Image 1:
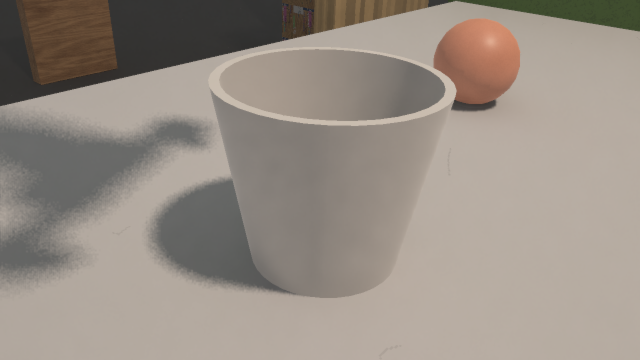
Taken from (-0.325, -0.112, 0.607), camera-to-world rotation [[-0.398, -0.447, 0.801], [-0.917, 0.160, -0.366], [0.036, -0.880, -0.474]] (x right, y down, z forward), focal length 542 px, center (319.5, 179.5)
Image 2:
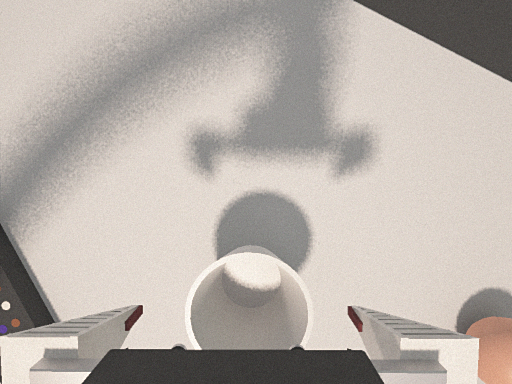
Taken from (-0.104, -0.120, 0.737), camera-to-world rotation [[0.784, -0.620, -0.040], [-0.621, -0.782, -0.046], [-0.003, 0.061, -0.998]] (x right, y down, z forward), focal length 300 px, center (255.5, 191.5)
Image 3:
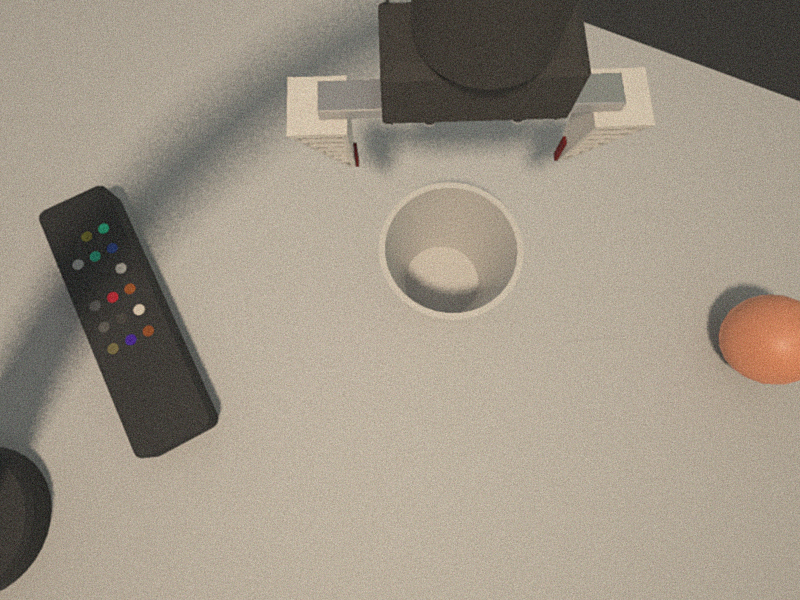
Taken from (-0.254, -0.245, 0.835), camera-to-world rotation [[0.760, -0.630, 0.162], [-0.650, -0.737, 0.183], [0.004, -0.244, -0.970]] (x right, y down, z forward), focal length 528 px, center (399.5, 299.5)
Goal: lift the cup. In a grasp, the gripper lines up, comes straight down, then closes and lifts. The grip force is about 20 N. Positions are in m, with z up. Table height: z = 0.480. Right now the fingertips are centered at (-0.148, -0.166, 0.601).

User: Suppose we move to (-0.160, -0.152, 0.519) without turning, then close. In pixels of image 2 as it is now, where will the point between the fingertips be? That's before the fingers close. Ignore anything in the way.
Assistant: (224, 255)

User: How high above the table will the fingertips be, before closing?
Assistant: 0.039 m

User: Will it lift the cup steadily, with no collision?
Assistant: No

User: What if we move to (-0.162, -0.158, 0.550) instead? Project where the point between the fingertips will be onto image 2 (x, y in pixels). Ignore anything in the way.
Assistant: (223, 277)

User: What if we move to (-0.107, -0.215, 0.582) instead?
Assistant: (364, 317)

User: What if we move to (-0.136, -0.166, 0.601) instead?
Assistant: (265, 293)

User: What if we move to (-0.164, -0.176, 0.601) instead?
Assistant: (231, 346)
